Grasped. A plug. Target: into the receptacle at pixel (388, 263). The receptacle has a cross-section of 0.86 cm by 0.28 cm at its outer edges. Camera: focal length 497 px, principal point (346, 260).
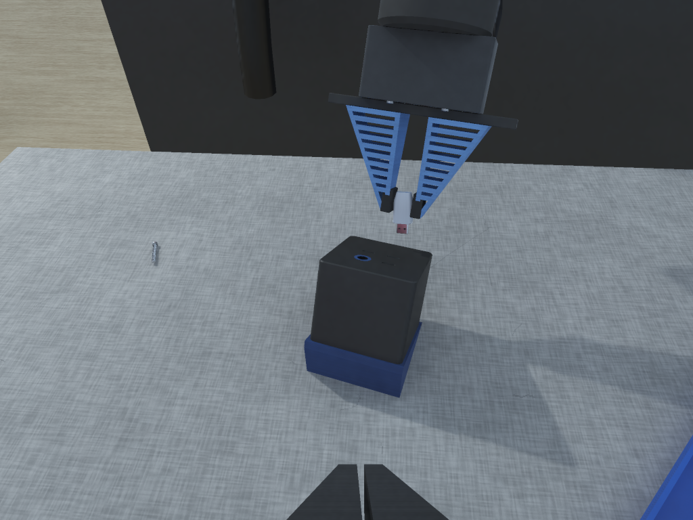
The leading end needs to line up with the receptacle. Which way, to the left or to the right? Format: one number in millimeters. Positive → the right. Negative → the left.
-5.5
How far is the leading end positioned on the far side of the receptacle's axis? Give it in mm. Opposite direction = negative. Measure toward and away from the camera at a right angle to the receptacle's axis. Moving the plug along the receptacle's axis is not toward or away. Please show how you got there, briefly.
Leading end at (402, 233), receptacle at (388, 263)
Gap along the axis ≈ 10.9 mm
Pushed straight in, it lands at (399, 248)
Its miss has a component of 16.7 px further from the camera
Scale that way ≈ 0.47 px/mm
Offset = 16.7 / 0.47 = 35.5 mm
=> +35.5
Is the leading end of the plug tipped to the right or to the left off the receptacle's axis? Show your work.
Leading end at (402, 233)
20 mm back along its center line: (403, 203)
If it were straight, that would be at (407, 204)
The difference has a component of 3.8 px to the left
At about 1.52 px/mm, that's 3.8 / 1.52 = 2.5 mm
Its rear end leans asin(2.5 / 20) = 7° that way, so its leading end points to the right
=> Right
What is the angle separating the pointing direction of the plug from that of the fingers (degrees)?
8
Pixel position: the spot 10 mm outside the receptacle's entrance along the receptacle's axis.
(390, 248)
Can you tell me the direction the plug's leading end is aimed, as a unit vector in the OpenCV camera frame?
[-0.01, 0.97, 0.26]
